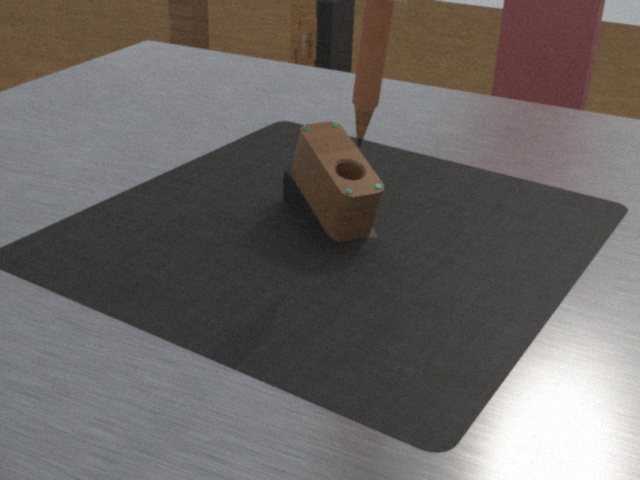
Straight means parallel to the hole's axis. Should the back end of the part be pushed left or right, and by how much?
Right, 5.1°
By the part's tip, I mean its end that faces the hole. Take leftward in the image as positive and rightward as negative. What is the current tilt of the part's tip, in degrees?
-5.1°
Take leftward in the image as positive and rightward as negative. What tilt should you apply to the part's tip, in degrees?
5.1°
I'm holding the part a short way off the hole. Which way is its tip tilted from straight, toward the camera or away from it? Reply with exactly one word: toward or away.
away
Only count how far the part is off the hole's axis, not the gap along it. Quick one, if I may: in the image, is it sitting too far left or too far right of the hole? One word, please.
right
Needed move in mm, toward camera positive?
-10.4 mm
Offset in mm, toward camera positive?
10.4 mm
